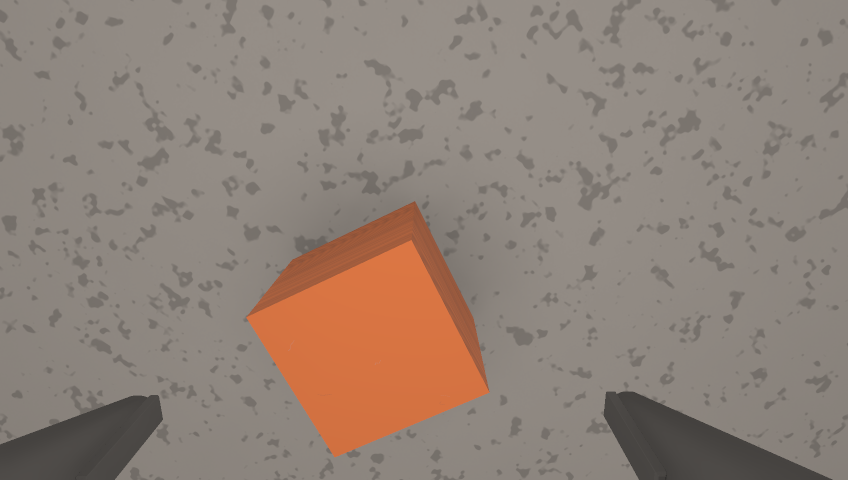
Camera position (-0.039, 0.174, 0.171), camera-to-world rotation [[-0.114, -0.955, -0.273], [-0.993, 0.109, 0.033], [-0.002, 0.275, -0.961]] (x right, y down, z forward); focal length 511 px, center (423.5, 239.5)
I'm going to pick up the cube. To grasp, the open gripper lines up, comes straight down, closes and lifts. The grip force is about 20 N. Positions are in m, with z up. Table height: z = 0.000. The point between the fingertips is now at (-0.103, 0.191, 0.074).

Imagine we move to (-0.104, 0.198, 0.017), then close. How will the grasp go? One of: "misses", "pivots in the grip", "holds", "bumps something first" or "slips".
holds
